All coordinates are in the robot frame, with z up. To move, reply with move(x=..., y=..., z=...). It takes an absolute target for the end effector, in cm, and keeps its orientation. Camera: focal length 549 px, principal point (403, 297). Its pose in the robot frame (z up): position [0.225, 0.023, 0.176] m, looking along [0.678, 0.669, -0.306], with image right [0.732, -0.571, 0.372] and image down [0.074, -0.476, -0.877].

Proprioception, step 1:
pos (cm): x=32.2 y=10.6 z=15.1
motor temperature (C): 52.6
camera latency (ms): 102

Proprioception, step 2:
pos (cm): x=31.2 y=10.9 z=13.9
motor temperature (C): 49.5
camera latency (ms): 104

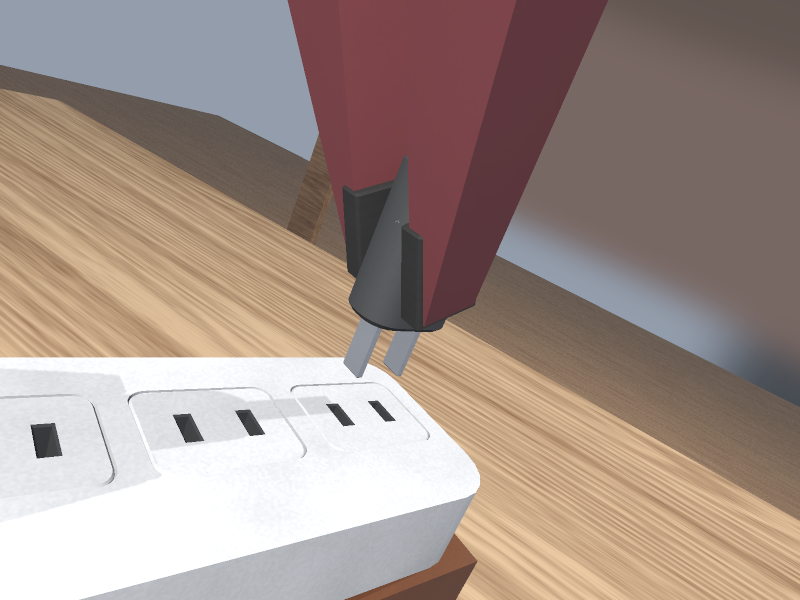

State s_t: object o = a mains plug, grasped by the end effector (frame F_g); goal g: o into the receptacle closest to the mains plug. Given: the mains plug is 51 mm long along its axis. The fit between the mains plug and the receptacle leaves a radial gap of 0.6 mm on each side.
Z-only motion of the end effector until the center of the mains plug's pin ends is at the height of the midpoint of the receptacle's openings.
move(x=31.2, y=10.9, z=13.0)
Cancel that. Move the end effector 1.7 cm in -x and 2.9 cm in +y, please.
move(x=29.5, y=13.8, z=13.9)
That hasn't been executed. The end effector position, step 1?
x=32.2 y=10.6 z=15.1
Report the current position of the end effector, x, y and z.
x=31.2 y=10.9 z=13.9
